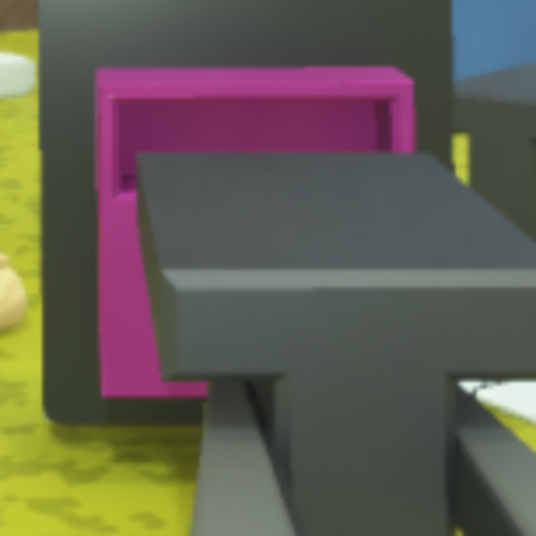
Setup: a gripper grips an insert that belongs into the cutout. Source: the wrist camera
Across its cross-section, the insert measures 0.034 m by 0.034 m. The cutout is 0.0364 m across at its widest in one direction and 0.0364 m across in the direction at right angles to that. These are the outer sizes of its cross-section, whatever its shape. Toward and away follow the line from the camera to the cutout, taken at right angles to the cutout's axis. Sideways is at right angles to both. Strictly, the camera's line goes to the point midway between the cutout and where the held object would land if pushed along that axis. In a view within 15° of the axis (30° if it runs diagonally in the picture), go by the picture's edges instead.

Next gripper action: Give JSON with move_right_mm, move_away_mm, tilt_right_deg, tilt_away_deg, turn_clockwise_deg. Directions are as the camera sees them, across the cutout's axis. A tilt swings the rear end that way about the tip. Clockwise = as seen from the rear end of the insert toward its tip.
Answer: {"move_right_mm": 0.1, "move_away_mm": -0.4, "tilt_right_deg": 0, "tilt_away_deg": 0, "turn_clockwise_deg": 0}
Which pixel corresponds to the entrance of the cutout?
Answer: (257, 240)
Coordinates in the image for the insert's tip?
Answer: (282, 294)
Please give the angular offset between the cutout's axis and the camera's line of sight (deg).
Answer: 15 degrees
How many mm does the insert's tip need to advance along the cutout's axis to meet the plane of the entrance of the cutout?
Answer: 23.9 mm
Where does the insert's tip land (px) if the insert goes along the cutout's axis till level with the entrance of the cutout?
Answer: (257, 243)
